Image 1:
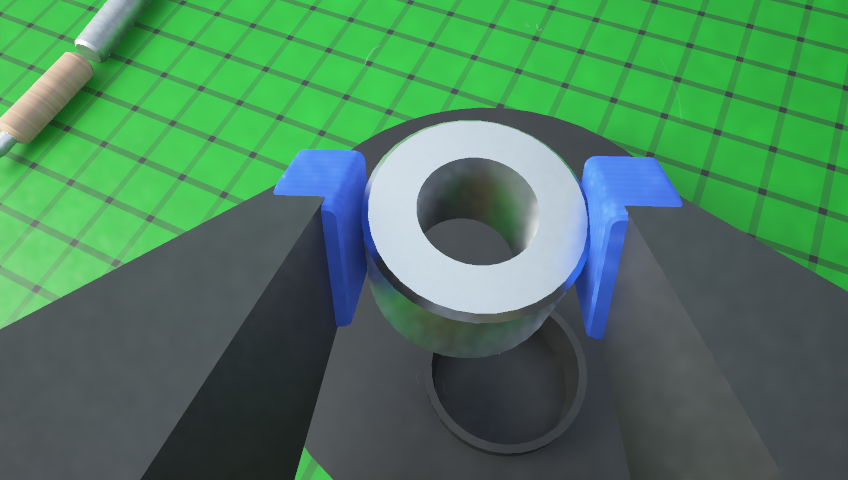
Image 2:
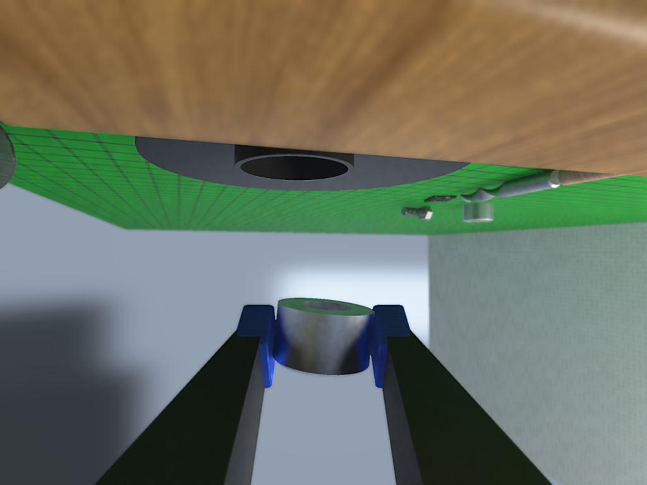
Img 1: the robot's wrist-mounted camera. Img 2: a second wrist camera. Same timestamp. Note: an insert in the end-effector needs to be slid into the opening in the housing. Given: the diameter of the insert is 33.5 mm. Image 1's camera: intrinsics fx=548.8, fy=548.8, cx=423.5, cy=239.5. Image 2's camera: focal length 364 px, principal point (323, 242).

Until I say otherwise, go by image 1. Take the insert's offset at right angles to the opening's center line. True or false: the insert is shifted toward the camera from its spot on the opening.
False
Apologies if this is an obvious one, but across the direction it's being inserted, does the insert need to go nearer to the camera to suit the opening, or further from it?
nearer
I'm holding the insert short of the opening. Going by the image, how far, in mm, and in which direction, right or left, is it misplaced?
11.0 mm, left
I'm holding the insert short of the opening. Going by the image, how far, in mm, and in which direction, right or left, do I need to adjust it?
11.0 mm, right
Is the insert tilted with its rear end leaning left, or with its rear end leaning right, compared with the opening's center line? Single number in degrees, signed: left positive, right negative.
-5.8
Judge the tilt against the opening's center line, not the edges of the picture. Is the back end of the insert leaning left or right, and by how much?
Right, 5.8°
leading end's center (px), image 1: (463, 263)
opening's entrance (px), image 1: (504, 367)
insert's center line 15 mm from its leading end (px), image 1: (474, 222)
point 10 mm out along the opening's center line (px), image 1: (507, 356)
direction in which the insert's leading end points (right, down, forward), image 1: [-0.04, 0.45, 0.89]
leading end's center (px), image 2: (326, 305)
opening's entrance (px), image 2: (295, 169)
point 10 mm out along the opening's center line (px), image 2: (295, 200)
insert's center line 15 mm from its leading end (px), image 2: (321, 348)
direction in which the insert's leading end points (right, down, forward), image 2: [0.10, -0.99, 0.02]
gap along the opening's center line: 45.7 mm
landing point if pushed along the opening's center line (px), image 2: (326, 174)
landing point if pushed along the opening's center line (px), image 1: (462, 338)
